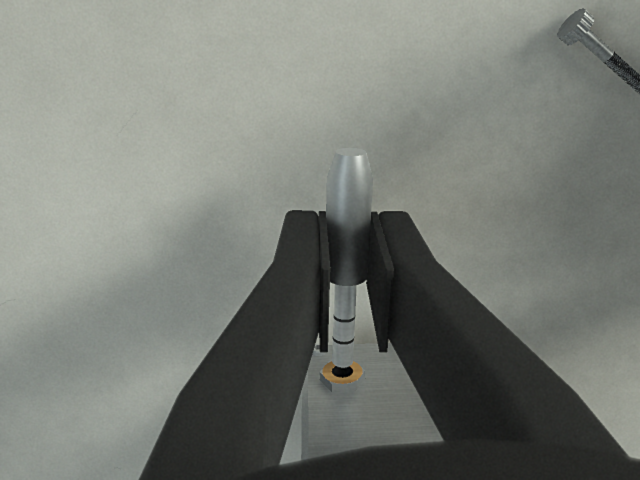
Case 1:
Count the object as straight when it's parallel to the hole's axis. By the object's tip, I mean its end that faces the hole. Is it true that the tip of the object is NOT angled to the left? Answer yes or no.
no
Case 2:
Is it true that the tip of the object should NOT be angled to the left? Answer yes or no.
yes
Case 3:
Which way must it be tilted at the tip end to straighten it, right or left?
right
